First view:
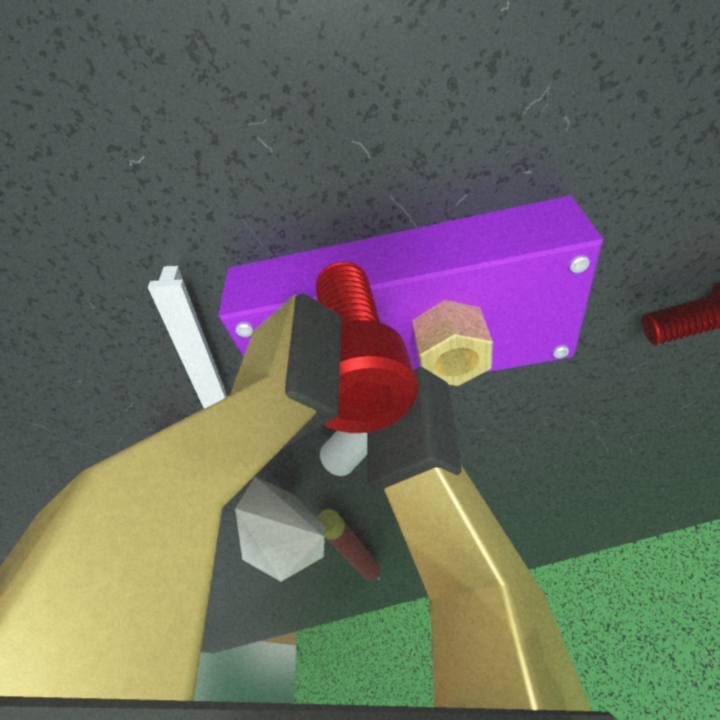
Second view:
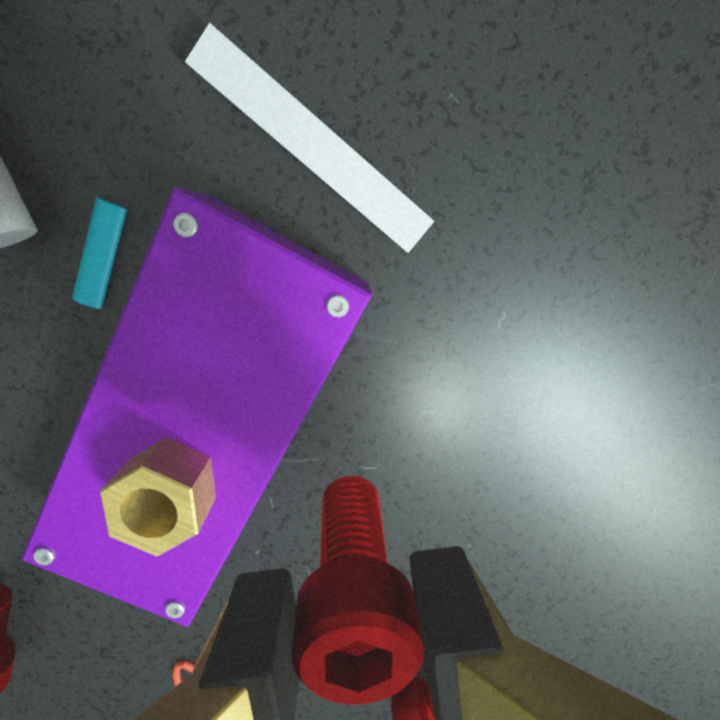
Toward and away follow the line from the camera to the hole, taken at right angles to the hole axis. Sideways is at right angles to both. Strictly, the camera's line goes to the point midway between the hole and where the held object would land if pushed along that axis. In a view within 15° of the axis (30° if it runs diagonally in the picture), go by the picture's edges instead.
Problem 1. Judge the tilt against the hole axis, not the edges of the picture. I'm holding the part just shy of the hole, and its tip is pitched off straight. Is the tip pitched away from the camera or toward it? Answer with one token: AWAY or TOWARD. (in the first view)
AWAY
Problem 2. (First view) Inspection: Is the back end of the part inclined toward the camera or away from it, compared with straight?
The back end is inclined 5° toward the camera.
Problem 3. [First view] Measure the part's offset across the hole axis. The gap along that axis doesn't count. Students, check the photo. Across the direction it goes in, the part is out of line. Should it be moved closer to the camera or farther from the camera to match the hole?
Farther
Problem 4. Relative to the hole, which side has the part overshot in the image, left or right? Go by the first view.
Left
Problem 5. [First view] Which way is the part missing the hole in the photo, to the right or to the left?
It's missing it to the left.
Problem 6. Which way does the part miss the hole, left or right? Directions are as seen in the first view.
left
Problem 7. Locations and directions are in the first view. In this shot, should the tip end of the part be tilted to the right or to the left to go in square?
It should be tilted to the right.
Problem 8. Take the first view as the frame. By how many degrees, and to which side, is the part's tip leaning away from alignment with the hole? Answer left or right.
5 degrees, left
